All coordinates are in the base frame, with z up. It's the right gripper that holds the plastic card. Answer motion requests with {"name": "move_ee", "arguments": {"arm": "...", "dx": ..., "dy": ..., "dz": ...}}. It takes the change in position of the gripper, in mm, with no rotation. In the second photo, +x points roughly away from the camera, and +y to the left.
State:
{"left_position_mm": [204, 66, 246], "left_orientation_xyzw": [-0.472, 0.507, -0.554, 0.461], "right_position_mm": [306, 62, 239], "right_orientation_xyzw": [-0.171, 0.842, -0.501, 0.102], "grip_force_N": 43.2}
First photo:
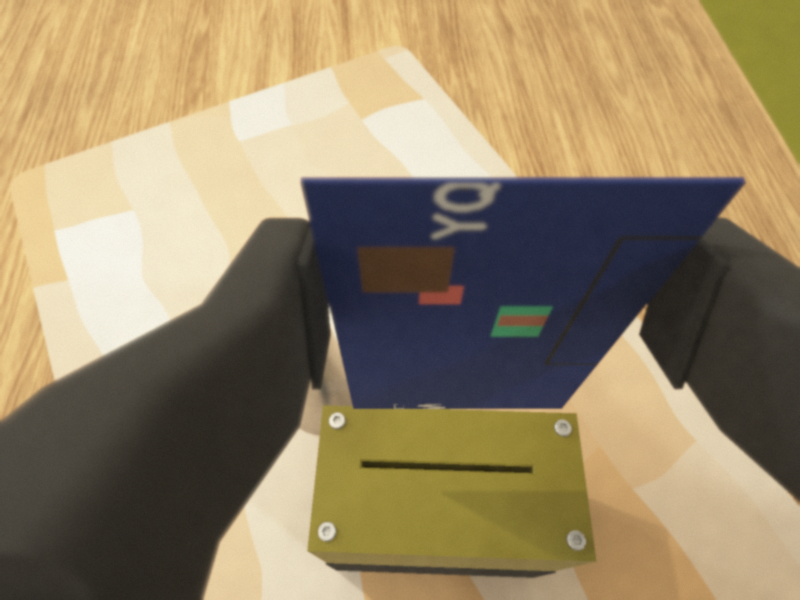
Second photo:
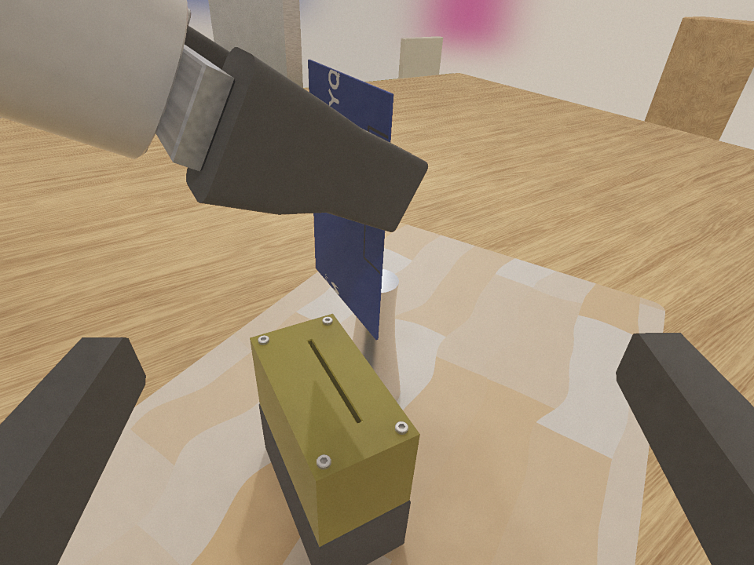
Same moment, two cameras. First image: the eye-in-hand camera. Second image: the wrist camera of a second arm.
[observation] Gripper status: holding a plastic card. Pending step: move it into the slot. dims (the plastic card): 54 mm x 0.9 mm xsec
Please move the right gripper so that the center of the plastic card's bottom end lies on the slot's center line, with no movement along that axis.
{"name": "move_ee", "arguments": {"arm": "right", "dx": -2, "dy": 5, "dz": 0}}
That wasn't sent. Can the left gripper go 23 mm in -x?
{"name": "move_ee", "arguments": {"arm": "left", "dx": -23, "dy": 0, "dz": 0}}
